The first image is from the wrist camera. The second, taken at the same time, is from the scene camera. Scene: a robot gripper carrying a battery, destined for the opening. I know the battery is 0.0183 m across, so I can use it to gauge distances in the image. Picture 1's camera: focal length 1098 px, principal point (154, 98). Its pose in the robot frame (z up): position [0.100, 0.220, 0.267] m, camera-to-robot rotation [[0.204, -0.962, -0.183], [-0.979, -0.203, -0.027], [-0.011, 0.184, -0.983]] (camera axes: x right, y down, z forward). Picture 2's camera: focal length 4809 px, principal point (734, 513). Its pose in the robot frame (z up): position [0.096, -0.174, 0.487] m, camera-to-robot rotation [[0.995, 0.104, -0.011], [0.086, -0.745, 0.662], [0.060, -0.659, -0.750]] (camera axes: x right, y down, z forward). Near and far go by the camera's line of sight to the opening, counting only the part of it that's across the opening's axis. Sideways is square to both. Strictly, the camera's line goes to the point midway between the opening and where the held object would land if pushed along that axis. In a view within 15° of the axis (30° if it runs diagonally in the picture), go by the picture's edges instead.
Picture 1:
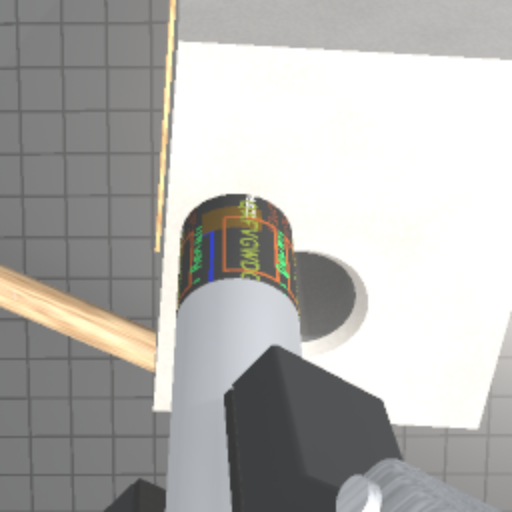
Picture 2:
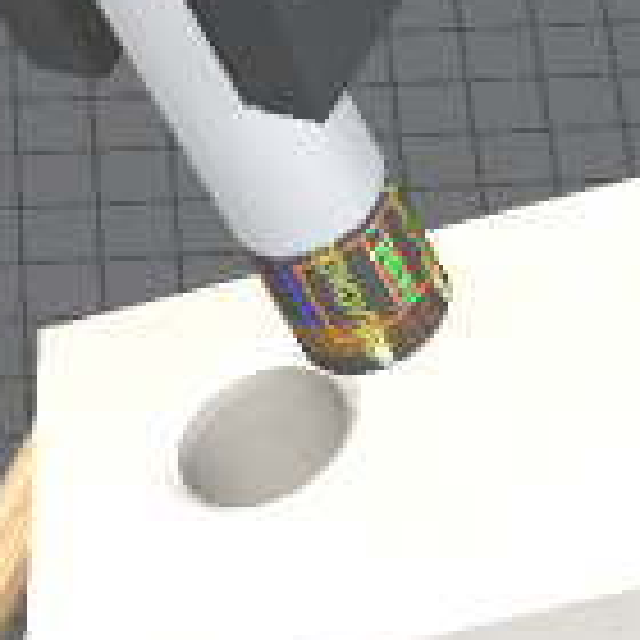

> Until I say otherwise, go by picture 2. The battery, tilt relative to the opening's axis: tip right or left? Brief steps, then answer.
Tip at (376, 315)
30 mm back along its center line: (273, 133)
If it were straight, that would be at (283, 135)
The difference has a component of 8.0 px left
At about 9.28 px/mm, that's 8.0 / 9.28 = 0.9 mm
Its rear end leans asin(0.9 / 30) = 2° that way, so its tip points right
Answer: Right
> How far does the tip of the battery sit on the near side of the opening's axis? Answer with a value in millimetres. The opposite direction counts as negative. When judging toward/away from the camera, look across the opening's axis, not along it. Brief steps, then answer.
Picture 2: tip at (376, 315), opening at (257, 425)
Picture 1: tip at (236, 236), opening at (297, 305)
Let g be the gap along the axis, d the offset away from picture 2's camera, and s the offset to the right in picture 2
s ≈ 17.6 mm
In picture 2 it looks 4.3 mm out along the axis: 0.72 g + 0.69 d - 0.02 s = 4.3
In picture 1 it looks -8.4 mm across the axis (right is positive): -0.99 d - 0.14 s = -8.4
Solving: g = 0.7 mm, d = 6.0 mm
Answer: -6.0
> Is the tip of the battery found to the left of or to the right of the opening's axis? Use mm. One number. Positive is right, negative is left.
17.6
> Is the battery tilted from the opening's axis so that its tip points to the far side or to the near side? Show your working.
Tip at (376, 315)
30 mm back along its center line: (273, 133)
If it were straight, that would be at (283, 135)
The difference has a component of 6.7 px to the far side
At about 6.11 px/mm, that's 6.7 / 6.11 = 1.1 mm
Its rear end leans asin(1.1 / 30) = 2° that way, so its tip points to the near side
Answer: Near side
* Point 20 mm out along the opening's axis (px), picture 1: (307, 391)
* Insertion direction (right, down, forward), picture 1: [0.03, -0.51, 0.86]
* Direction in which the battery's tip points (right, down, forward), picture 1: [0.06, -0.54, 0.84]
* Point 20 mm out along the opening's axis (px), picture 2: (192, 309)
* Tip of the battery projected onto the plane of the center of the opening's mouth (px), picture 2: (378, 318)
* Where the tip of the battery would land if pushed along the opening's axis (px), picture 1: (236, 234)
